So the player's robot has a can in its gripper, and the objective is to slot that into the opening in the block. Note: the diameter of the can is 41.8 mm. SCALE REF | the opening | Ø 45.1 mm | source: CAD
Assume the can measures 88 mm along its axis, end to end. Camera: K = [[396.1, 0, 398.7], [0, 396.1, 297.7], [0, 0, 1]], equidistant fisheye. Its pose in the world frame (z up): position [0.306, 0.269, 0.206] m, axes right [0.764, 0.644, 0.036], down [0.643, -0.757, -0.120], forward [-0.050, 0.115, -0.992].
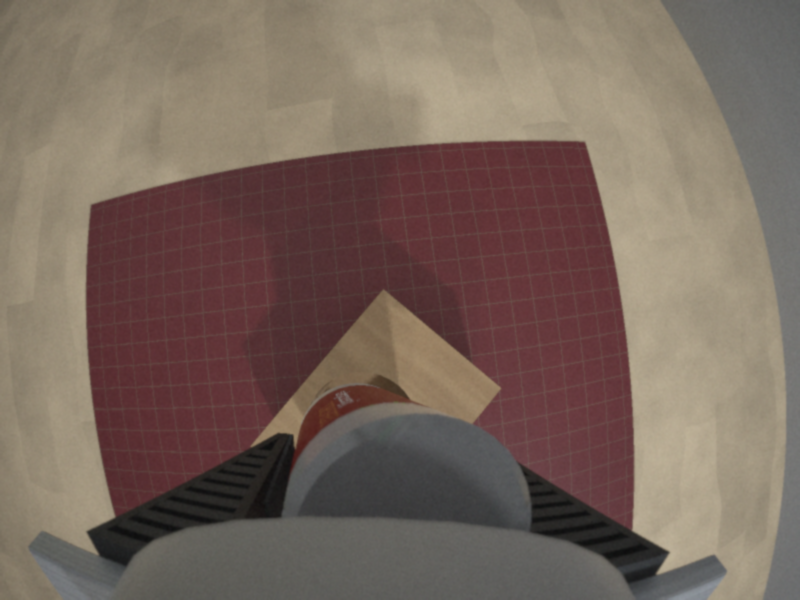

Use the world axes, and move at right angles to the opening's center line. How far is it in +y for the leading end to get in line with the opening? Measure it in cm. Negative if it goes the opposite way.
0.18
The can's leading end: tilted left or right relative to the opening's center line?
left
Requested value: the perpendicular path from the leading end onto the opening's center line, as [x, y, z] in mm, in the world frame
[-0.1, 1.8, 0.0]
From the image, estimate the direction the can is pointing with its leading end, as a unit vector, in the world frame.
[-0.11, -0.14, -0.98]
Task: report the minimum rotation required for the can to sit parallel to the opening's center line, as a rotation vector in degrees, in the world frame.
[8, -6, 0]
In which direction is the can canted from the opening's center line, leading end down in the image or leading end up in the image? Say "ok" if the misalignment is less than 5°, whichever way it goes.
ok
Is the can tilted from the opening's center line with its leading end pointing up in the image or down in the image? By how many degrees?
down, 2°
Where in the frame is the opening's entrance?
(361, 427)
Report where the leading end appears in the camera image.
(356, 439)
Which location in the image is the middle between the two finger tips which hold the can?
(380, 465)
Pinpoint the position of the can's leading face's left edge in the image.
(304, 439)
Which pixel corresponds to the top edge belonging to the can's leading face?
(355, 388)
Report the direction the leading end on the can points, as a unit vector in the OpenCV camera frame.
[-0.21, 0.16, 0.97]
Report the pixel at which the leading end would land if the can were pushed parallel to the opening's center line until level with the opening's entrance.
(359, 430)
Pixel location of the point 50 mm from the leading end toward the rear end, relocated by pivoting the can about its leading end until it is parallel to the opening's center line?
(342, 485)
